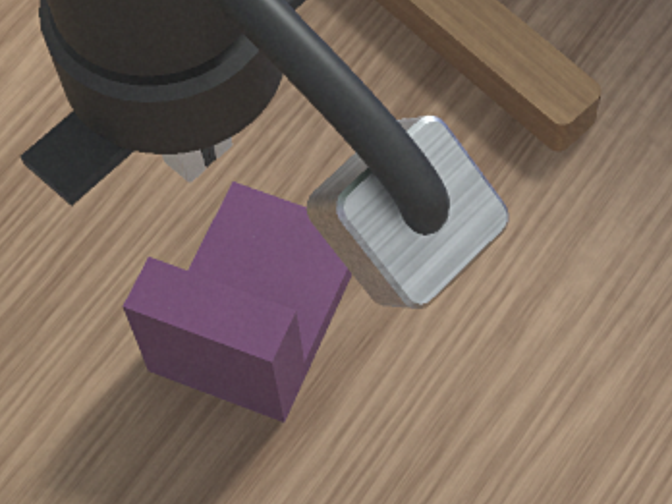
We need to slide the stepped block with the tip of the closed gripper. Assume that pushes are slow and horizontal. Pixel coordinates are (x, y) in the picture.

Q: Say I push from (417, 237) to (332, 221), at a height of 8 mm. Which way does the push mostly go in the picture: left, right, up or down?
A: left

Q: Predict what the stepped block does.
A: It slides, and turns counterclockwise by about 20° (seen from above).
